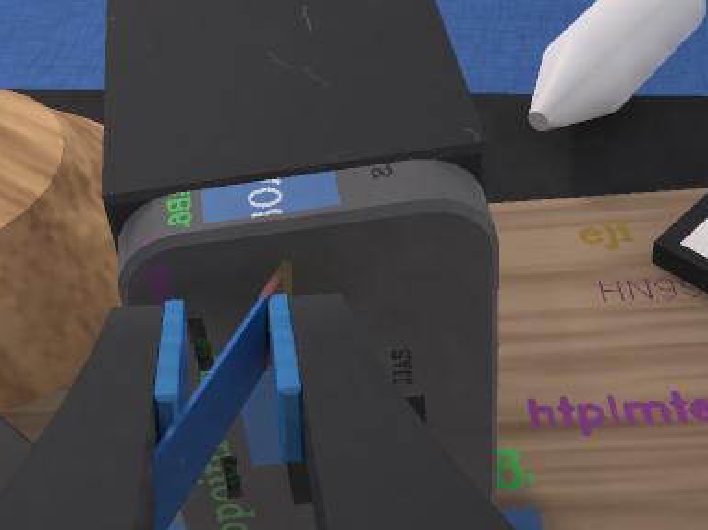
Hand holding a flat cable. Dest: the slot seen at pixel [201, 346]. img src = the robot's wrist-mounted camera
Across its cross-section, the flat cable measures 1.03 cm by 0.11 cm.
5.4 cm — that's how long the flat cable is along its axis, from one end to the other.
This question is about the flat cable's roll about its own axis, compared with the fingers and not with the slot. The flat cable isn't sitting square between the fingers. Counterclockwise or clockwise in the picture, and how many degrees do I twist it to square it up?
Counterclockwise, 4.1°
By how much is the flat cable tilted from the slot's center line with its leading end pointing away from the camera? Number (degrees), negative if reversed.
20.4
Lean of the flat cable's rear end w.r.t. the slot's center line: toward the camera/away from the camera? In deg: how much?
20.4° toward
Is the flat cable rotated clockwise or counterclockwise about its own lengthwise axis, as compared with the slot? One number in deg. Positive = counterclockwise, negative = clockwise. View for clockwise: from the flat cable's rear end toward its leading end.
-5.3
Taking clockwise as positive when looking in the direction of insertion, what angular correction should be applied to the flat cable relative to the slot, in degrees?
-5.3°
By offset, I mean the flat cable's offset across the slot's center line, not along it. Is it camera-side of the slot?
Yes.
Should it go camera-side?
No.
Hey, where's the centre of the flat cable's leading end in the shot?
(287, 296)
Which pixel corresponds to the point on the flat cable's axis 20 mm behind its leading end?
(234, 377)
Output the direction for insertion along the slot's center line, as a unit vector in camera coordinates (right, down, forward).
[-0.03, -0.62, 0.78]
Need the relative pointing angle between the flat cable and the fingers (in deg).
22.2
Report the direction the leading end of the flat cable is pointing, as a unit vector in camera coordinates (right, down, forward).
[0.38, -0.32, 0.87]
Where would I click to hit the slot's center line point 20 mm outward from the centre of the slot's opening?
(209, 472)
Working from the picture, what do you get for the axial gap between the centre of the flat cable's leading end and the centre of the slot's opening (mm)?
2.4
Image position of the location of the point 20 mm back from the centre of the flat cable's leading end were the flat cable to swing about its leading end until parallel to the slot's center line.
(305, 424)
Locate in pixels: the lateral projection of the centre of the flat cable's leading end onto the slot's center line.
(202, 360)
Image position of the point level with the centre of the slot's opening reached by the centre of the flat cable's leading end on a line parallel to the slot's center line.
(285, 283)
